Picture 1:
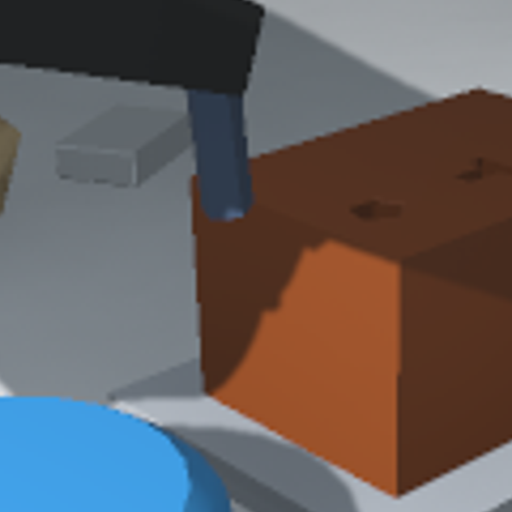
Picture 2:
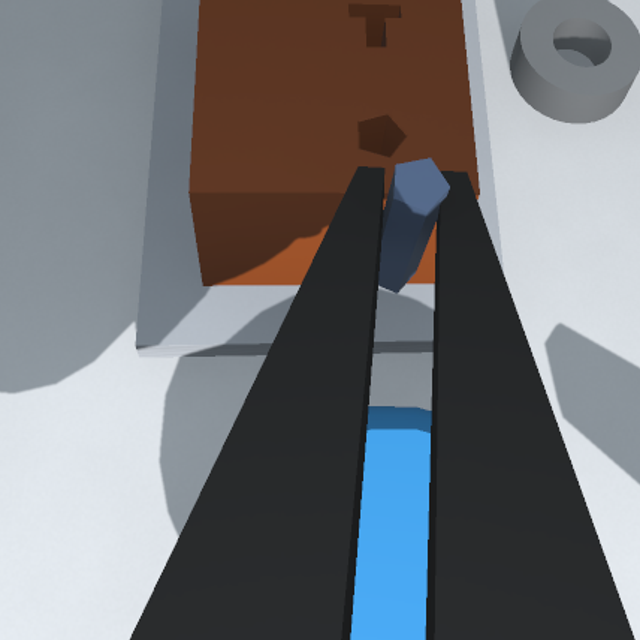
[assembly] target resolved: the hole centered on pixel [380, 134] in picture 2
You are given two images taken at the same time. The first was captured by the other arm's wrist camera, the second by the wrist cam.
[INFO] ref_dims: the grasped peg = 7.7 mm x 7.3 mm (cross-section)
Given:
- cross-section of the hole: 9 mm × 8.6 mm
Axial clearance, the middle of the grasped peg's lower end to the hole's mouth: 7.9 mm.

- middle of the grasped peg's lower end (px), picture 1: (227, 209)
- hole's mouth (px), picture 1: (377, 209)
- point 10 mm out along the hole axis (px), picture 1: (377, 147)
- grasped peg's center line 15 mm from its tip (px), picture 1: (215, 109)
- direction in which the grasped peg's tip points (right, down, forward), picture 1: [0.10, 0.80, 0.58]
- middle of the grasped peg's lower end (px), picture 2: (391, 269)
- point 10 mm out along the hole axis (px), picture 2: (385, 104)
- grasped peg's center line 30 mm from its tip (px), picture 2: (414, 199)
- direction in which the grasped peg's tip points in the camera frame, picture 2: [-0.14, 0.41, 0.90]
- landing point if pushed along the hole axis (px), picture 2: (386, 288)
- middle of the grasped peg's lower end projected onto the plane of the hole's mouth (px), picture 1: (229, 260)

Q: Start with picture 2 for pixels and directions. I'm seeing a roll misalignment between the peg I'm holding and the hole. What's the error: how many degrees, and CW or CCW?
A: 6° CW

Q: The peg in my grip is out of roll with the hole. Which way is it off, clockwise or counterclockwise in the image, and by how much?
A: Clockwise, by 6°.

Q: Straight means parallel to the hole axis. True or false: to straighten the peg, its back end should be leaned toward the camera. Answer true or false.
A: false

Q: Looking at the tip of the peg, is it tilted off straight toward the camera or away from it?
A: Away

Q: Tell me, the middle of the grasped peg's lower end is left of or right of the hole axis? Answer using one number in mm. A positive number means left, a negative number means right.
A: -6.3

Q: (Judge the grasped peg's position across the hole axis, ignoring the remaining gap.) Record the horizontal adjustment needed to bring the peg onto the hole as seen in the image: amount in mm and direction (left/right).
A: 6.3 mm left

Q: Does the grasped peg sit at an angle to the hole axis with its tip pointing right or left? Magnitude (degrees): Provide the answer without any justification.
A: left, 1°

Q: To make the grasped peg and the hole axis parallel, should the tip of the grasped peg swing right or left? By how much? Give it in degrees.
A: right, 1°

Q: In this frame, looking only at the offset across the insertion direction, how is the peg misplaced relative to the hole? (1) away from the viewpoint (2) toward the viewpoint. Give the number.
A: 2

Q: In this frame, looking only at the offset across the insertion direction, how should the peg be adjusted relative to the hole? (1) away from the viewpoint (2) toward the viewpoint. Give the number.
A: 1
